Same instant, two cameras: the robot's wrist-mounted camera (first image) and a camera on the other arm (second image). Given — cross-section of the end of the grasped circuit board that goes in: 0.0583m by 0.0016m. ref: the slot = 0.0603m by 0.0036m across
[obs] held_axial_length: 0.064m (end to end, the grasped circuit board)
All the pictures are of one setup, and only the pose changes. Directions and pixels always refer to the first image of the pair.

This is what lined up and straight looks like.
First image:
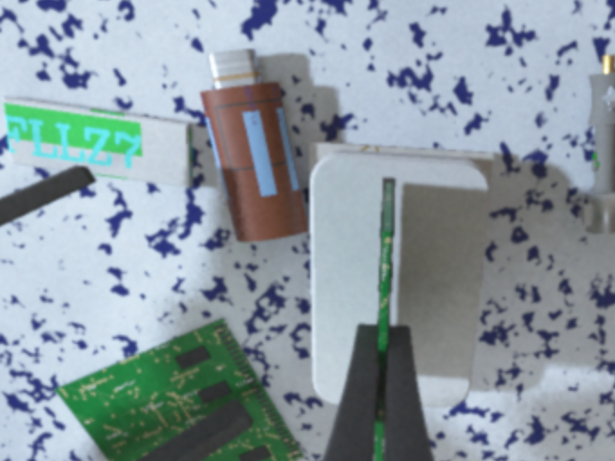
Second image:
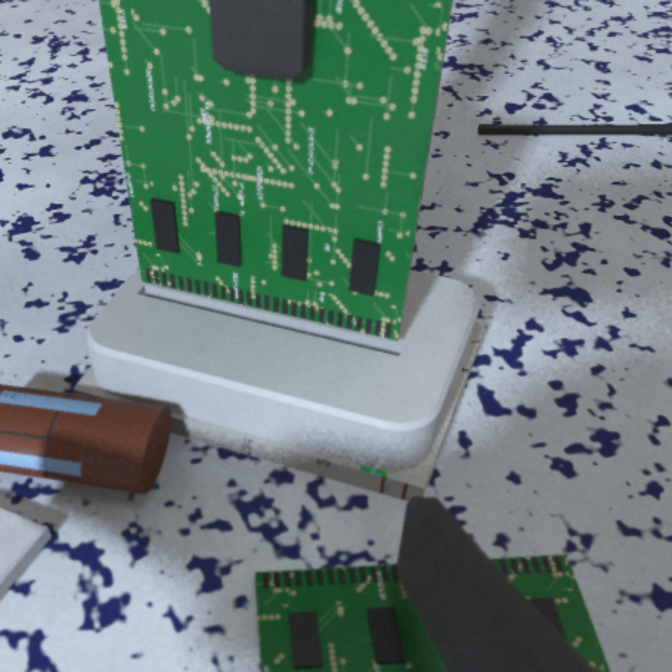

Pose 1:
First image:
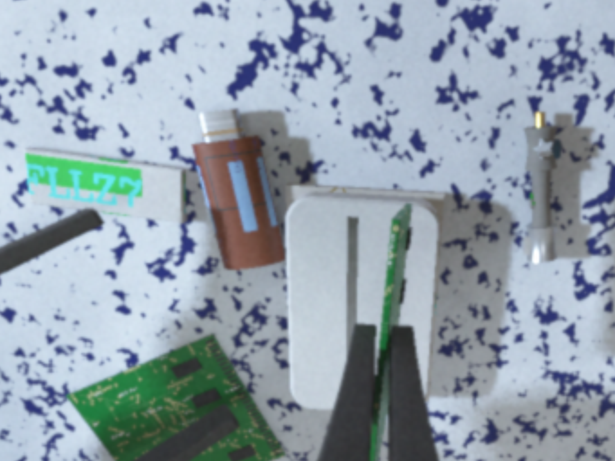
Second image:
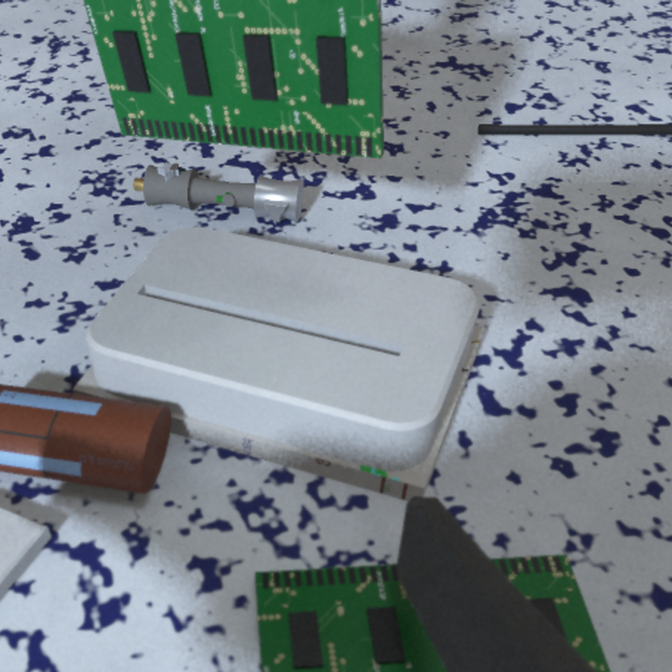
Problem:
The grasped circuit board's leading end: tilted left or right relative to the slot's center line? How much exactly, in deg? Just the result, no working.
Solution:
right, 4 deg
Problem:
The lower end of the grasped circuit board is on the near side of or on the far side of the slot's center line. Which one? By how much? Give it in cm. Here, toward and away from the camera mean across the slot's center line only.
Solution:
near side, 1.1 cm
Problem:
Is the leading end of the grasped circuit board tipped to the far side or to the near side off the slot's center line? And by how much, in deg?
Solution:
far side, 6 deg
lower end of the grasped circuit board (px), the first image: (398, 304)

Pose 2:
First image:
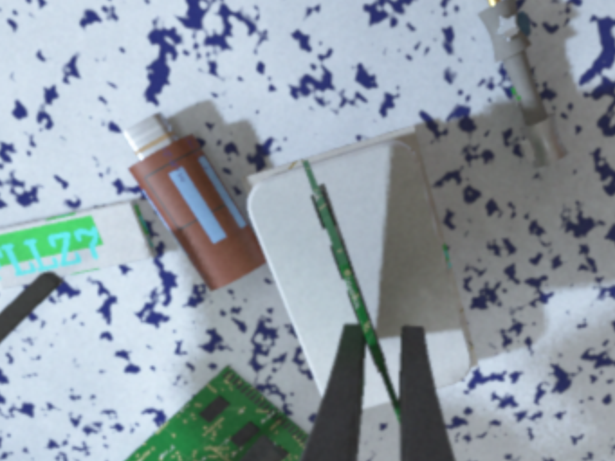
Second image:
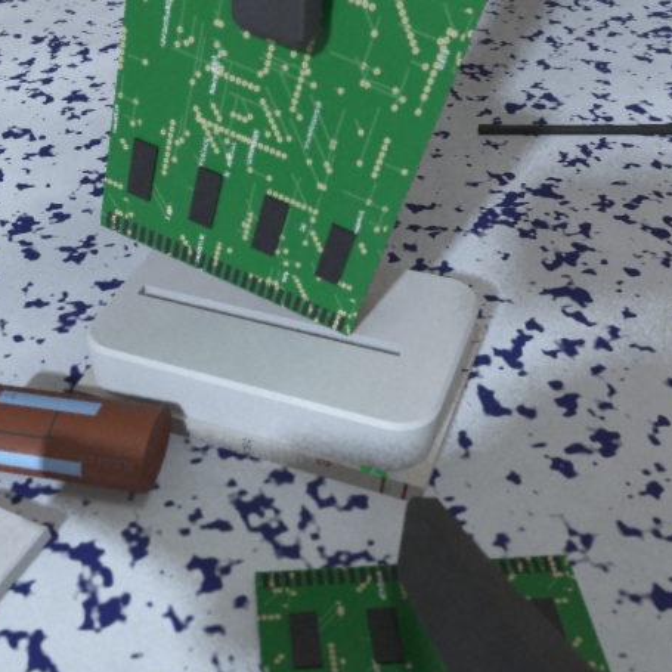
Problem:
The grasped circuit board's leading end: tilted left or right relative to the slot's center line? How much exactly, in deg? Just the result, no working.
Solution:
left, 15 deg
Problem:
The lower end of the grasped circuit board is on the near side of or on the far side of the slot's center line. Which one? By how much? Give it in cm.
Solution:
near side, 0.8 cm
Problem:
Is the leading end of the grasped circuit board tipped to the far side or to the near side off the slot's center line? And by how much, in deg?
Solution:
near side, 6 deg
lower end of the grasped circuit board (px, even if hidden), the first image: (341, 260)

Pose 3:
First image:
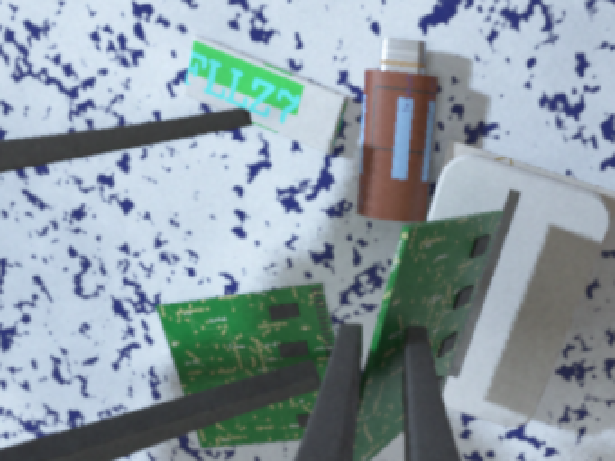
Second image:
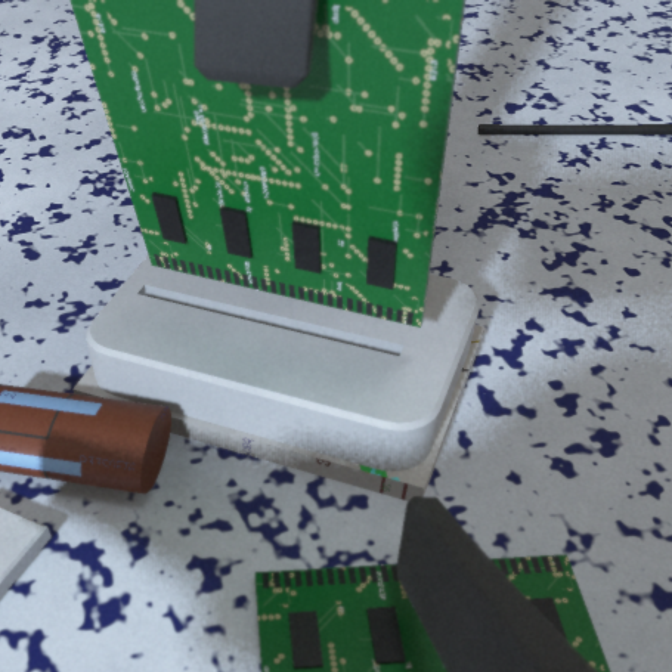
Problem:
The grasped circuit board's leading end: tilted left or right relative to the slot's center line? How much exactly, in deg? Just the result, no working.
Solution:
right, 13 deg
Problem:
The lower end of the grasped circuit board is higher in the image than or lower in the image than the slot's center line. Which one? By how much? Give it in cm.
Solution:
lower, 0.4 cm
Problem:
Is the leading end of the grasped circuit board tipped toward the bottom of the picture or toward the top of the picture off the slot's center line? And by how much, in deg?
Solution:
down, 4 deg
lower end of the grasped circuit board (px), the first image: (469, 308)
